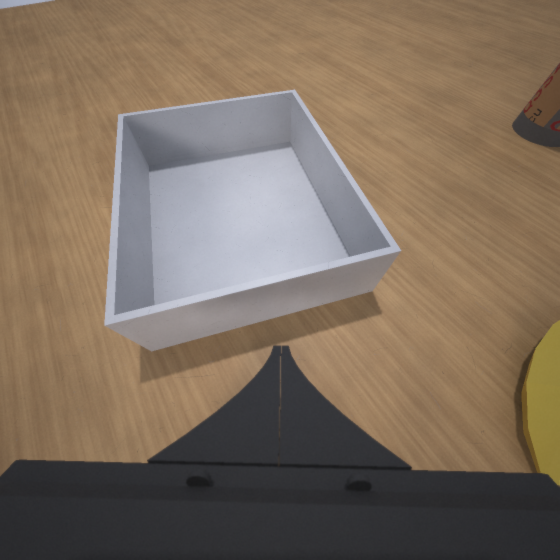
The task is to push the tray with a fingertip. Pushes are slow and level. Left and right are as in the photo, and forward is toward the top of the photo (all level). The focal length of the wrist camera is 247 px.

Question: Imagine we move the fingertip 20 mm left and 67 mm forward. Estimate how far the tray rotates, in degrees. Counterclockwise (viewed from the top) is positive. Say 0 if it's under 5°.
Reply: 0
